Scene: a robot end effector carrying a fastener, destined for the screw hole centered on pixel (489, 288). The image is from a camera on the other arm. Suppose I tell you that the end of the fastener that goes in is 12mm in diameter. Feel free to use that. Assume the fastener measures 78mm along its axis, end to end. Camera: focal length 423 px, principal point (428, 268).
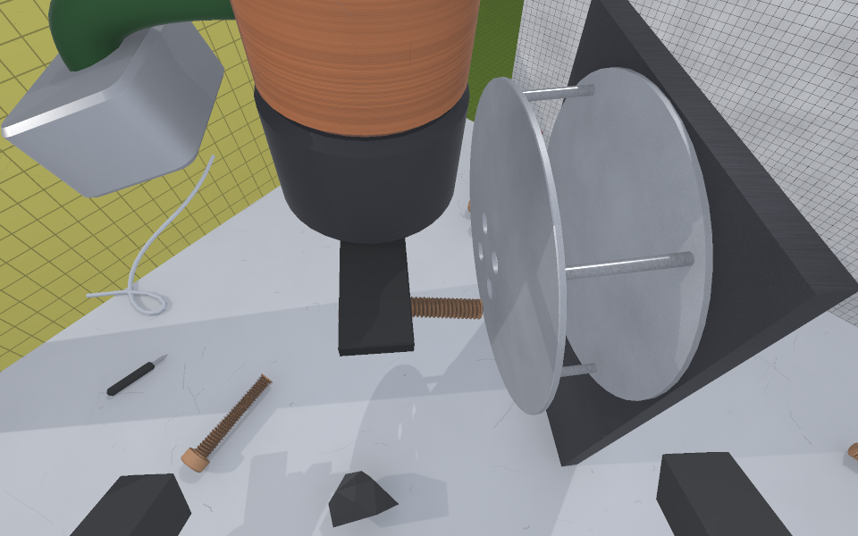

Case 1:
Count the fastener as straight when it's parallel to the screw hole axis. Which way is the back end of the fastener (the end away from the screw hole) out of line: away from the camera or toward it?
Toward it

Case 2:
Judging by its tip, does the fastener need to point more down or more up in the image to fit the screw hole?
up

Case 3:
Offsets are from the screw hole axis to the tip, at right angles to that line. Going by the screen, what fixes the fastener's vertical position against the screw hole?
Bring it higher

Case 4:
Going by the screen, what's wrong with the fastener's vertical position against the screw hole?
It's low
